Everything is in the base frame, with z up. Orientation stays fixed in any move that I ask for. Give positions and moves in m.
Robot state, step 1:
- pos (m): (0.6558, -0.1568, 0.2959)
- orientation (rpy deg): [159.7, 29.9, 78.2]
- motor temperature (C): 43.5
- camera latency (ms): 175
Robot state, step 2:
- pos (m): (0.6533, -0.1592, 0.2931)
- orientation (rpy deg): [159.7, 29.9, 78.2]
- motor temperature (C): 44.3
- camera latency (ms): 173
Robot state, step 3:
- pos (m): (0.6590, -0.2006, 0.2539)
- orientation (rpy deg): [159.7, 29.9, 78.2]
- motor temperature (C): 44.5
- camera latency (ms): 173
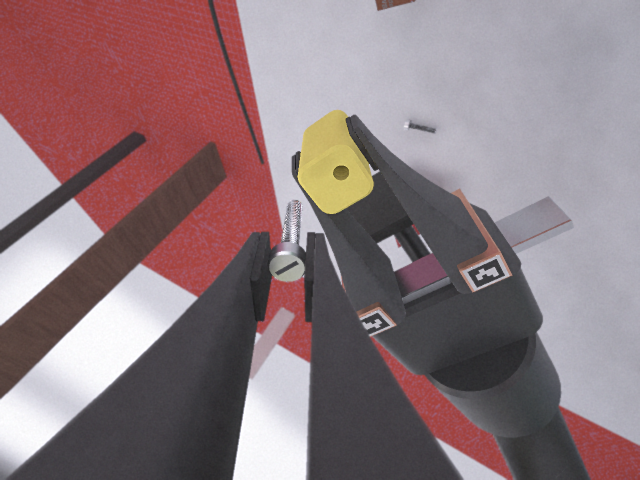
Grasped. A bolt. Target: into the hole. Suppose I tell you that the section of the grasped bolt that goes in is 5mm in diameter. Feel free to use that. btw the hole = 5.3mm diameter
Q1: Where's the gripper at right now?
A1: (0.6590, -0.2006, 0.2539)
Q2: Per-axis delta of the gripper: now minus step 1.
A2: (0.0032, -0.0438, -0.0420)
